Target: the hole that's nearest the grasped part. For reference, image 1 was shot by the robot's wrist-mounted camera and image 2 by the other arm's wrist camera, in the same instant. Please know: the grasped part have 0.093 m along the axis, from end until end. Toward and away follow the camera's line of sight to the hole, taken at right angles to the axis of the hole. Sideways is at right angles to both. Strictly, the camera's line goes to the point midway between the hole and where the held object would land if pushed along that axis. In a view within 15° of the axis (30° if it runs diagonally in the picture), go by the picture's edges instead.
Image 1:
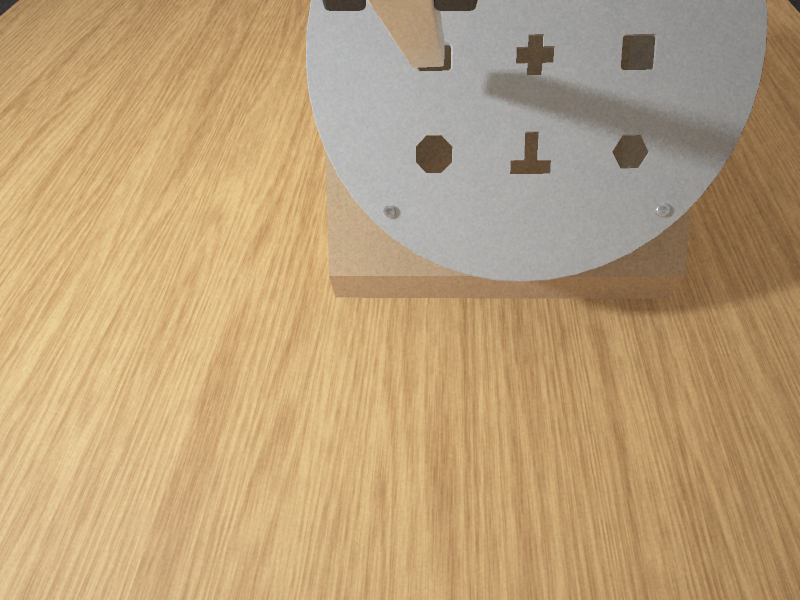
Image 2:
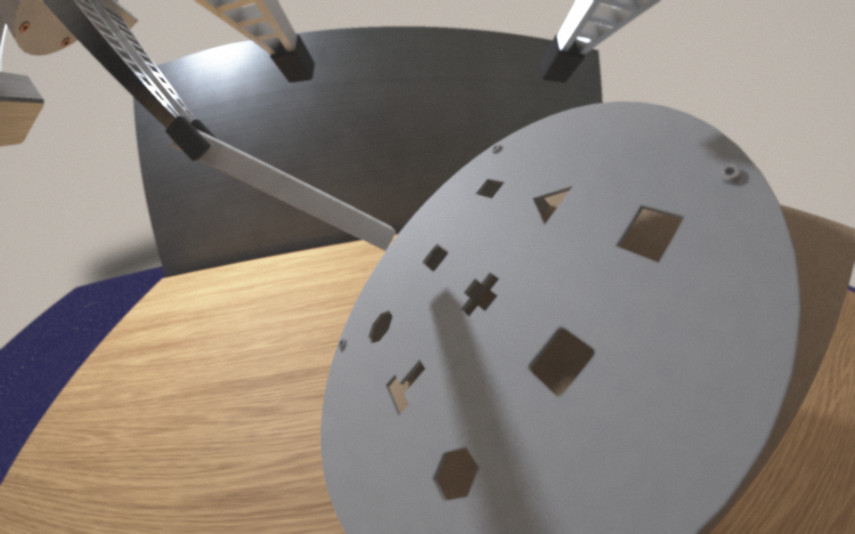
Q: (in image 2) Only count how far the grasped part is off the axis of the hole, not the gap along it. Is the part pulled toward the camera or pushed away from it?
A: pushed
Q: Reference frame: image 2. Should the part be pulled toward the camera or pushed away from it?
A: pulled
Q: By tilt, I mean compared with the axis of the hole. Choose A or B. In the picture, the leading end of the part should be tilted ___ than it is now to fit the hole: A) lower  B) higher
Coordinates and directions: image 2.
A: A
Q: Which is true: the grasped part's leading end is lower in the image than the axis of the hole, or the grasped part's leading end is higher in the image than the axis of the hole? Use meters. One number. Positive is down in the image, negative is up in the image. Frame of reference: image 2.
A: 0.005
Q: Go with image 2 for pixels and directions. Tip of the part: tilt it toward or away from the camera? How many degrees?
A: Away, 4°
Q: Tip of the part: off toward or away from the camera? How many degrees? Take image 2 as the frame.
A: Toward, 4°
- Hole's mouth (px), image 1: [434, 57]
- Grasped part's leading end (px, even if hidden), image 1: [427, 53]
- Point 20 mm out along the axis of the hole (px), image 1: [435, 37]
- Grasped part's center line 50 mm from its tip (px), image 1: [415, 21]
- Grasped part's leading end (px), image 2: [388, 238]
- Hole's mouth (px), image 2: [434, 257]
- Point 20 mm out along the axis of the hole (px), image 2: [398, 229]
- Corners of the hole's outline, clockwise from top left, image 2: [436, 244], [448, 252], [432, 272], [422, 262]
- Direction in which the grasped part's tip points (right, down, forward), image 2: [0.83, 0.41, 0.39]
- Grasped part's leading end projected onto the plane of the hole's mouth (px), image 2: [424, 265]
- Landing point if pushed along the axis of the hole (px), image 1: [427, 71]
